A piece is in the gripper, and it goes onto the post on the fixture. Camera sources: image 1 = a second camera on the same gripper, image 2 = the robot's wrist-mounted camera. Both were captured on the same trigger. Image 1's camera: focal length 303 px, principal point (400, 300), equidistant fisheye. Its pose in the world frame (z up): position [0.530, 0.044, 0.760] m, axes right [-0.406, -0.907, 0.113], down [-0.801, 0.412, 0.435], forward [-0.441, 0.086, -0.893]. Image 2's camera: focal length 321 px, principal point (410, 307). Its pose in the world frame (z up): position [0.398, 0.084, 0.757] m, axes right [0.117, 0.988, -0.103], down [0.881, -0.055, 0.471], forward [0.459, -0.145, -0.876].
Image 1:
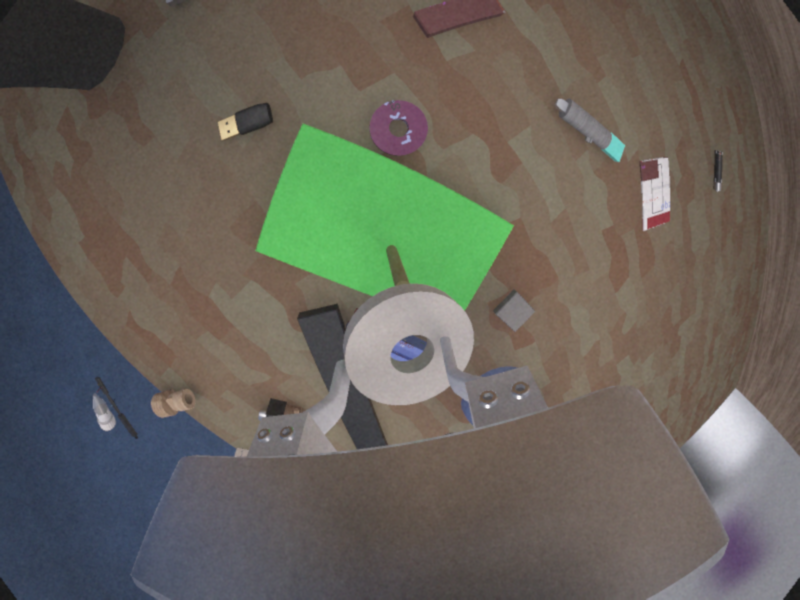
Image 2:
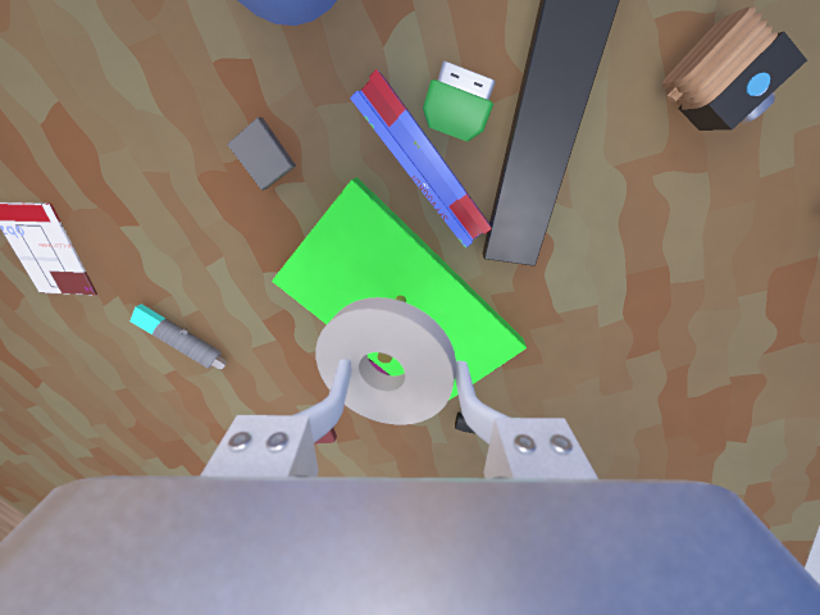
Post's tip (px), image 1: (403, 288)
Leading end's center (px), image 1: (406, 343)
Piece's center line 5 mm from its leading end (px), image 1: (410, 350)
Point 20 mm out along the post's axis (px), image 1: (410, 311)
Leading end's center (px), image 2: (388, 357)
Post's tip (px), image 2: (384, 357)
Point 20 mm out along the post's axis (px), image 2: (375, 389)
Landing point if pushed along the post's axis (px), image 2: (396, 330)
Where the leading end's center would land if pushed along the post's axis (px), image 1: (401, 319)
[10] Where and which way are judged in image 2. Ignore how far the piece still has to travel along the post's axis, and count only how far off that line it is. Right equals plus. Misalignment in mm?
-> 2 mm
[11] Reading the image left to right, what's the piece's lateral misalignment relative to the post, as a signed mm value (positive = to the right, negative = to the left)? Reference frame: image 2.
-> +2 mm
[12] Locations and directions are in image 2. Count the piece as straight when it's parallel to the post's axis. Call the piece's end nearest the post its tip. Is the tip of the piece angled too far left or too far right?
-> Too far right
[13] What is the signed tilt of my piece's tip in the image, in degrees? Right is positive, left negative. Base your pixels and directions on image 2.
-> 8°
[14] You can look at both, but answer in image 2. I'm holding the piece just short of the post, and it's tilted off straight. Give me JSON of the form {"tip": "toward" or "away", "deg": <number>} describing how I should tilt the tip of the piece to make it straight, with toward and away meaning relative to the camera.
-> {"tip": "away", "deg": 2}
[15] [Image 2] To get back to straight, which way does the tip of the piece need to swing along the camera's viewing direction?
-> Away from the camera
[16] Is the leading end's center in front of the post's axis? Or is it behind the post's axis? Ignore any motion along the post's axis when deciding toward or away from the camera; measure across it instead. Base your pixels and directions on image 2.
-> In front
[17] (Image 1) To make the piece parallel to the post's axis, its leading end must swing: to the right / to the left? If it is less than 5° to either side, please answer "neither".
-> Right
